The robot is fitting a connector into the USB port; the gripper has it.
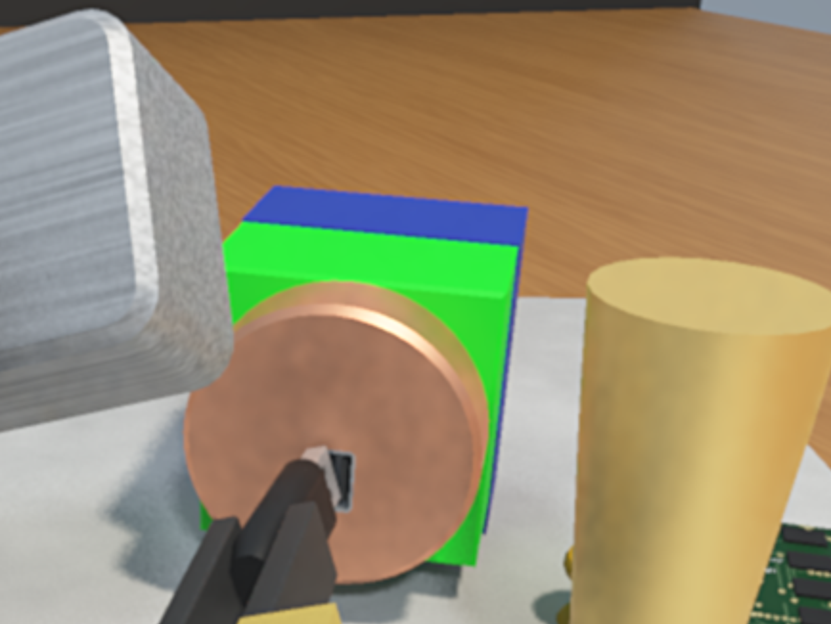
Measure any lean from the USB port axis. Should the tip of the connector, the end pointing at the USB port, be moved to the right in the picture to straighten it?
No
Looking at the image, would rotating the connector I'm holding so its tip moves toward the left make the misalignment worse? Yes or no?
No
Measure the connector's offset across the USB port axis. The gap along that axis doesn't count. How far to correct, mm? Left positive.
-3.5 mm
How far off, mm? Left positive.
3.5 mm
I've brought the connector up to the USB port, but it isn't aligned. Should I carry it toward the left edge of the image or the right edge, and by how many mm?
The right edge, 3.5 mm
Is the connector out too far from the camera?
No
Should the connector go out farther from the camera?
Yes
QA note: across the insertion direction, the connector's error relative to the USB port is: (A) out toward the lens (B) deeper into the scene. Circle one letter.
A
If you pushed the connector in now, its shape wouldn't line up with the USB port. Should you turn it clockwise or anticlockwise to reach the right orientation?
Turn it clockwise.
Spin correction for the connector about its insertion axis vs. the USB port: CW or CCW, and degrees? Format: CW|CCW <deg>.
CW 19
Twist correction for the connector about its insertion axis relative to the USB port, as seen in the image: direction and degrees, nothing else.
clockwise 19°
